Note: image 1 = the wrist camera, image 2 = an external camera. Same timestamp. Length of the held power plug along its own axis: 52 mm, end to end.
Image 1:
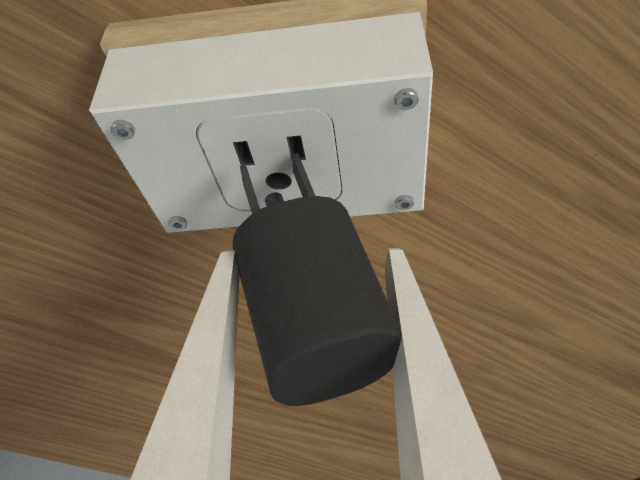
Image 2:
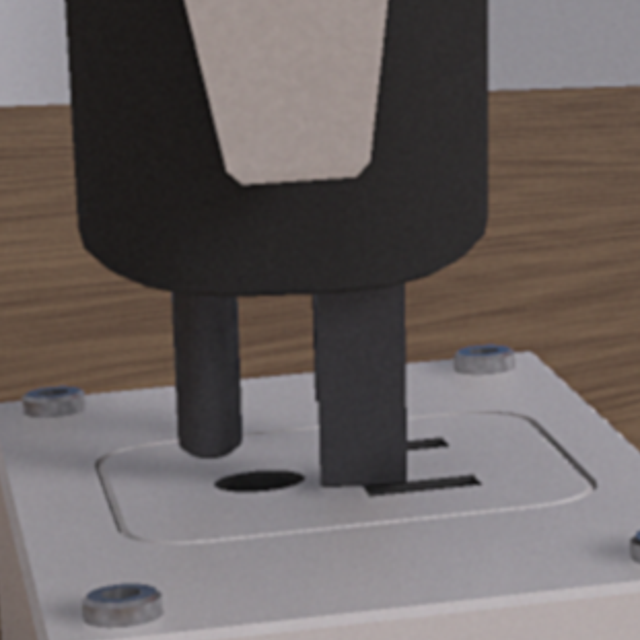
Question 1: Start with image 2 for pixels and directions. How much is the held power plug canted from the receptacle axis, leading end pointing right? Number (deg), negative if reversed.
-2
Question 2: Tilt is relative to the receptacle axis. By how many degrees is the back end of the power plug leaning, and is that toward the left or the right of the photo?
2°, toward the right.
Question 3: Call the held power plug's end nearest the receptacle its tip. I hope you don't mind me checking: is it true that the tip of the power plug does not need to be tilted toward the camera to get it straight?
No
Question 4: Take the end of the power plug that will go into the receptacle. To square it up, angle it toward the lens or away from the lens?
Toward the lens
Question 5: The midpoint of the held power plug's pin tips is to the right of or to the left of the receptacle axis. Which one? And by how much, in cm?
Left, 0.34 cm
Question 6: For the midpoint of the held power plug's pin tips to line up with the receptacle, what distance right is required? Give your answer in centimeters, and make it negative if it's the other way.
0.34
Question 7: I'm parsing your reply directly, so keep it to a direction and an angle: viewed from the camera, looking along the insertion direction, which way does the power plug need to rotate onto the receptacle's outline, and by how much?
counterclockwise 7°
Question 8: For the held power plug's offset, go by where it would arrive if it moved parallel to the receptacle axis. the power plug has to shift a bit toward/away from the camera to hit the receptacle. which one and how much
toward, 0.9 mm
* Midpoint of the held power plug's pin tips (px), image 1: (271, 181)
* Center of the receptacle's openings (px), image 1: (274, 165)
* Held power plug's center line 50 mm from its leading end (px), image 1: (334, 362)
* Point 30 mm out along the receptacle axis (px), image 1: (270, 270)
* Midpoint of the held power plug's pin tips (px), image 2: (290, 443)
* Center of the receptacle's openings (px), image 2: (338, 473)
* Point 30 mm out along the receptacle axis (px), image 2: (312, 69)
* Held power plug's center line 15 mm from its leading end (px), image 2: (285, 261)
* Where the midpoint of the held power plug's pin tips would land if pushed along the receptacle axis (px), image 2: (292, 473)
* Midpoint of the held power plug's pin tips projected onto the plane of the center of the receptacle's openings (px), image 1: (271, 174)
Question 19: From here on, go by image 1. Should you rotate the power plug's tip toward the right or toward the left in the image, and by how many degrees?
Toward the right, 16°
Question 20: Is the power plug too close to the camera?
No.
